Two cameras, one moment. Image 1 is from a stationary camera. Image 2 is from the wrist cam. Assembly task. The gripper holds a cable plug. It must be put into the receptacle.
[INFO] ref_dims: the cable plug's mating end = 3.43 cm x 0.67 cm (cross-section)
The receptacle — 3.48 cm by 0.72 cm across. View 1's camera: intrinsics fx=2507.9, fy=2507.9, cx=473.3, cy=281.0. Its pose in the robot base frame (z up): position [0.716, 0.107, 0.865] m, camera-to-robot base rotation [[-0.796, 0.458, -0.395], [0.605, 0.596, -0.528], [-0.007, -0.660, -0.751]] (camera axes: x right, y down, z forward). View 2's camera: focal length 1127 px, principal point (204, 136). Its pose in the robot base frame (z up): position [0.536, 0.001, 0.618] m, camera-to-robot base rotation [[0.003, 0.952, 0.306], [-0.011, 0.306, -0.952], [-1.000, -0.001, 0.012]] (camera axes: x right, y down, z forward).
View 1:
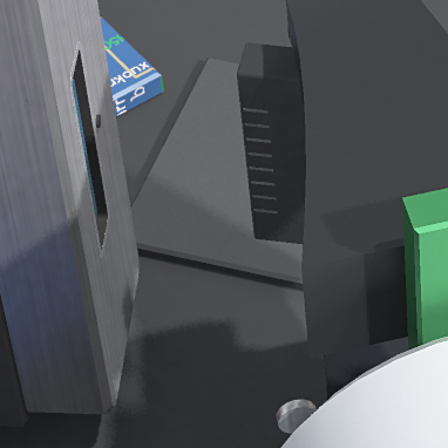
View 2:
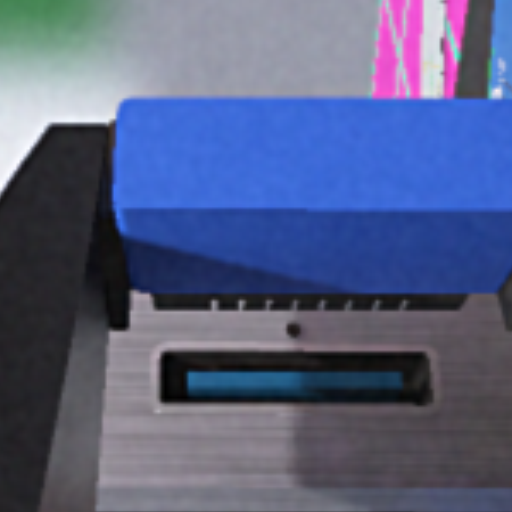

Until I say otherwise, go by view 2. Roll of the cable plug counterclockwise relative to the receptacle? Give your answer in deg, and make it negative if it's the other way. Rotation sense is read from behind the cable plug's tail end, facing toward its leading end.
0
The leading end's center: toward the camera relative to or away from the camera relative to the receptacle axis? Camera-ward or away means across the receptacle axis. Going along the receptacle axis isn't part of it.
away
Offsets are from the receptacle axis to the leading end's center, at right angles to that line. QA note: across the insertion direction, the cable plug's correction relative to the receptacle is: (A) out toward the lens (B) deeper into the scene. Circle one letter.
A
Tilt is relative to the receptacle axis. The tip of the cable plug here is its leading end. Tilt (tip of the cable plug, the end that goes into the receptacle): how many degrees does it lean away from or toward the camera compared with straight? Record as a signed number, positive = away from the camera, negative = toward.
6°
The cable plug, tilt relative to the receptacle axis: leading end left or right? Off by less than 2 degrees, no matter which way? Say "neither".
neither
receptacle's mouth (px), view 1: (90, 152)
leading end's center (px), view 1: (250, 143)
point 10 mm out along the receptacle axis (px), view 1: (160, 154)
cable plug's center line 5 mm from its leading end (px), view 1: (284, 147)
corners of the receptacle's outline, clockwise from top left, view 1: (79, 46), (108, 216), (101, 252), (71, 82)
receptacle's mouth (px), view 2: (295, 377)
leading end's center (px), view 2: (305, 282)
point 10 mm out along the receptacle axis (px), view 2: (299, 348)
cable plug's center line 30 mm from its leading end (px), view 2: (329, 172)
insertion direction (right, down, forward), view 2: [0.01, 0.54, 0.84]
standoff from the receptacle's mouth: 22.6 mm
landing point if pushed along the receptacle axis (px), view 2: (294, 357)
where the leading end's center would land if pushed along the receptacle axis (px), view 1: (93, 139)
